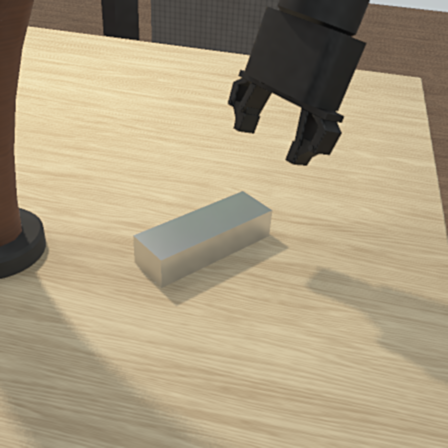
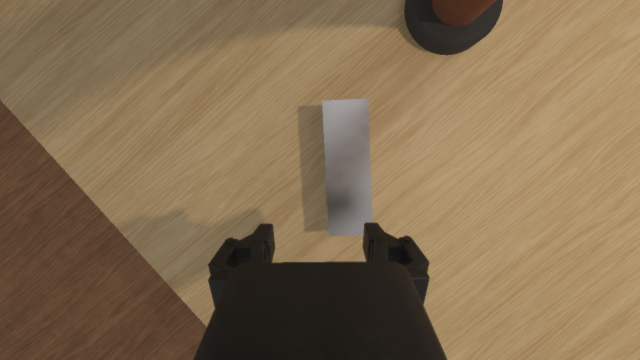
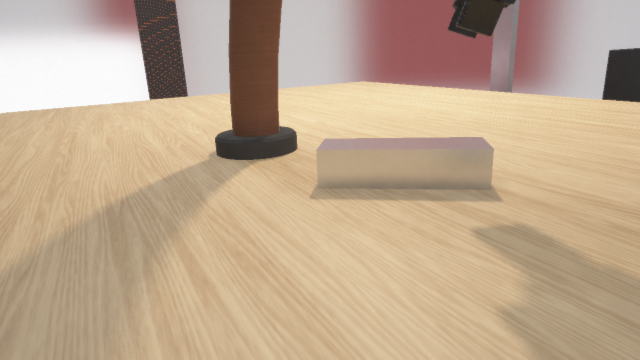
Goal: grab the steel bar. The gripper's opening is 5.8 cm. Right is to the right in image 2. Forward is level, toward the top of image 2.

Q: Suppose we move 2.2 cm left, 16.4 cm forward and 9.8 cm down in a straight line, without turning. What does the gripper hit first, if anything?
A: Nothing
